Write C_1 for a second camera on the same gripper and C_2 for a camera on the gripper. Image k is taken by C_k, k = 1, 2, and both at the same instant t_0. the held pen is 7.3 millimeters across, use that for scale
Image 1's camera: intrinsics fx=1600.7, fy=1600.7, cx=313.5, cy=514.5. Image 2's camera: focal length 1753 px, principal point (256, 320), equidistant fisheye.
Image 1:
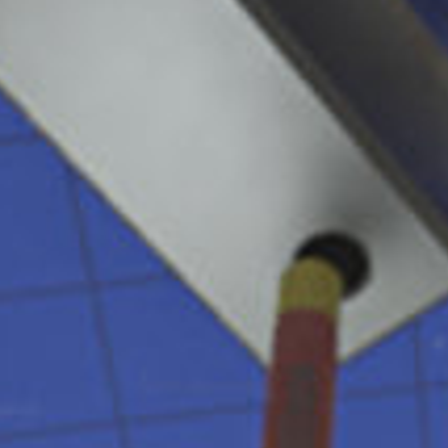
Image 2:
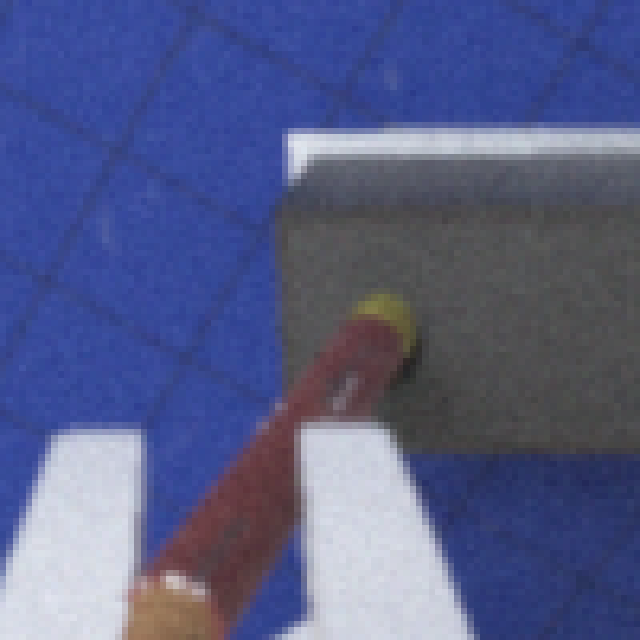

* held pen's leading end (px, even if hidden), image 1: (310, 281)
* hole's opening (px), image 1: (332, 267)
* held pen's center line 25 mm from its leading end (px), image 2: (342, 385)
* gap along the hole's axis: 0.4 mm
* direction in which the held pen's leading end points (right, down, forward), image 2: [0.24, -0.23, 0.94]
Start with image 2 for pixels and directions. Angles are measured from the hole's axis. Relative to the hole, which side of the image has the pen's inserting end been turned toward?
Right
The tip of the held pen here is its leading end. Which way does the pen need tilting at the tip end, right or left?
Left
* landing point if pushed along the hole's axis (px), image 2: (385, 324)
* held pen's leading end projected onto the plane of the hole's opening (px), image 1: (310, 279)
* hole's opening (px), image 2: (384, 350)
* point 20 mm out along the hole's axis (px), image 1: (318, 366)
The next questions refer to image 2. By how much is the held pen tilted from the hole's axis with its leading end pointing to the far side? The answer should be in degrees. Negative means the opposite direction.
0
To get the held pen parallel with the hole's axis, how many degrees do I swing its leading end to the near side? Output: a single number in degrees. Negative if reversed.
0
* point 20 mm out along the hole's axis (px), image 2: (368, 405)
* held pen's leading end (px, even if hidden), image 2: (385, 325)
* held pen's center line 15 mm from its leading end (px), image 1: (303, 364)
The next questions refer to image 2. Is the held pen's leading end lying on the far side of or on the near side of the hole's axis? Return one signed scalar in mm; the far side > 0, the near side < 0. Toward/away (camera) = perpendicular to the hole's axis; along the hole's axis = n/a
-2.9
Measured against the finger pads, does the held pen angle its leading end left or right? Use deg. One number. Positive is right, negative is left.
15
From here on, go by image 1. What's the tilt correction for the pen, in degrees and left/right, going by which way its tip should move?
2° right
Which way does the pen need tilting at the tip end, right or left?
Right
